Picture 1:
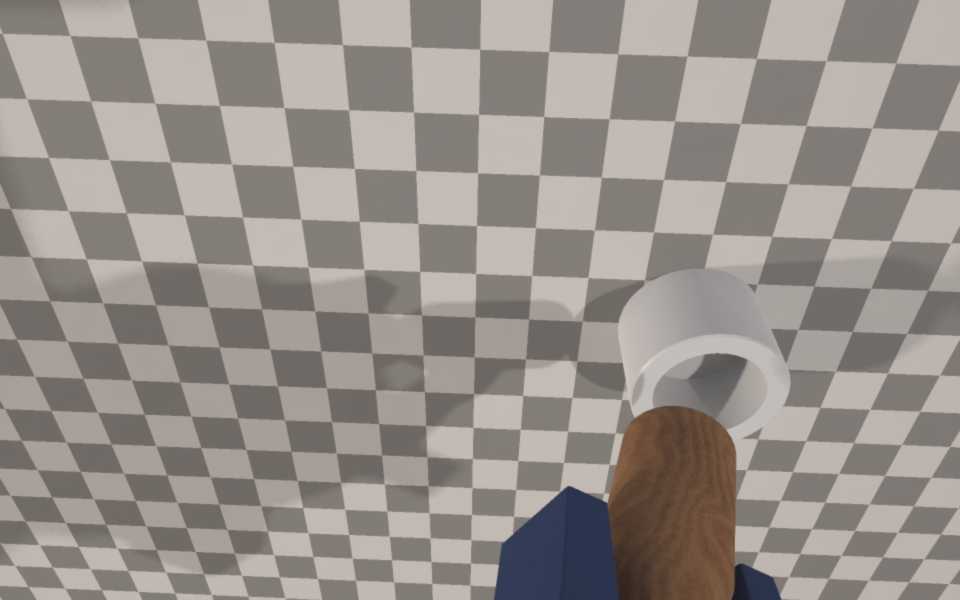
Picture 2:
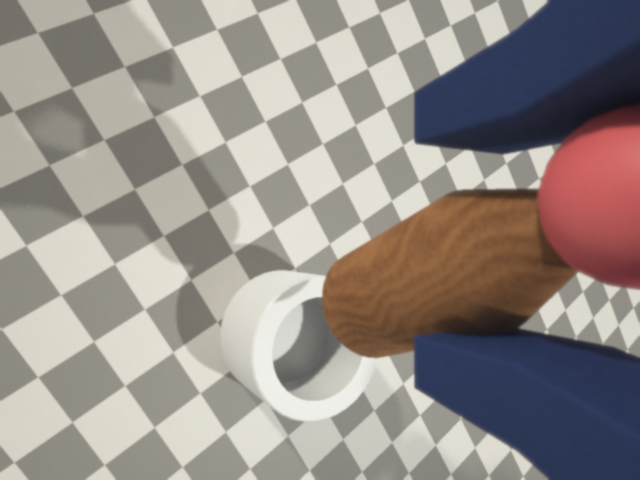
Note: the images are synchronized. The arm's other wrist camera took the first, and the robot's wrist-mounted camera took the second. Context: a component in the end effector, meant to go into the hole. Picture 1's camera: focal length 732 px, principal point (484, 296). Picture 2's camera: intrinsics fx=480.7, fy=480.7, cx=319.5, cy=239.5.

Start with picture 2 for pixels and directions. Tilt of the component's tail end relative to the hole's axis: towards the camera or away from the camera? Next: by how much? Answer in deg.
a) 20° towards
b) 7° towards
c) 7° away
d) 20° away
b

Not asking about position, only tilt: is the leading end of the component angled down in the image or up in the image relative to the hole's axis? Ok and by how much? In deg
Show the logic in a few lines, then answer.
Leading end at (368, 303)
30 mm back along its center line: (487, 257)
If it were straight, that would be at (497, 330)
The difference has a component of 67.0 px up in the image
At about 7.51 px/mm, that's 67.0 / 7.51 = 8.9 mm
Its tail end leans asin(8.9 / 30) = 17° that way, so its leading end points down in the image
Final answer: down, 17°

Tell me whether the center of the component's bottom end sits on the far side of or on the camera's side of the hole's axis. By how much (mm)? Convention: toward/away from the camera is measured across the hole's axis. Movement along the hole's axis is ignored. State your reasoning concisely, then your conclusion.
Picture 2: leading end at (368, 303), hole at (320, 348)
Picture 1: leading end at (677, 450), hole at (709, 395)
Let g be the gap along the axis, d the offset away from picture 2's camera, and s the offset downward in picture 2
s ≈ -11.5 mm
In picture 2 it looks 5.2 mm out along the axis: 0.51 g + 0.86 d + 0.09 s = 5.2
In picture 1 it looks 8.2 mm out along the axis: 0.73 g - 0.19 d + 0.66 s = 8.2
Solving: g = 20.4 mm, d = -4.8 mm
Final answer: camera's side, 4.8 mm
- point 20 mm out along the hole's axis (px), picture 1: (732, 472)
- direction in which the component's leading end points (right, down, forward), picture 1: [0.30, -0.44, 0.85]
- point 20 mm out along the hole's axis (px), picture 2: (370, 370)
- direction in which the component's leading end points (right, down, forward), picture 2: [-0.44, 0.32, 0.84]
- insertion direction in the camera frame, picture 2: [-0.47, 0.00, 0.88]
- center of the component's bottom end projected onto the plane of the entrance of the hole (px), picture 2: (317, 292)
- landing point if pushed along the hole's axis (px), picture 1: (660, 372)
